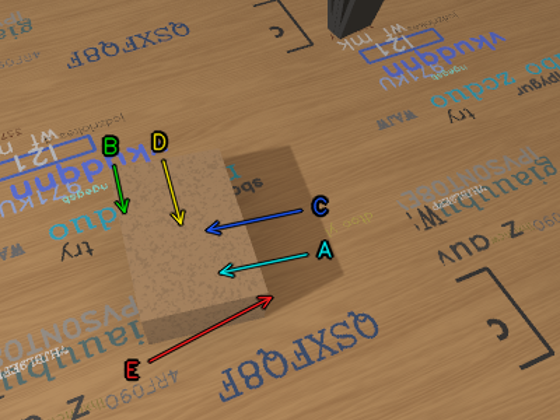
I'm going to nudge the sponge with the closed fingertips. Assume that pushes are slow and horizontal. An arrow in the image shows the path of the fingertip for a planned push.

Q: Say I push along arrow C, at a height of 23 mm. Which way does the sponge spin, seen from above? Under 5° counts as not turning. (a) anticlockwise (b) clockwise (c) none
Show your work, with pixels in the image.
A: The push goes from (301, 210) to (207, 230).
In the image, it goes mostly left.
The center of mass is at (185, 242). Projected to the push's height, it's at (184, 234).
The push's line passes through the center of mass.
Pushing left, through the center of mass, slides it with almost no turn.
Answer: c
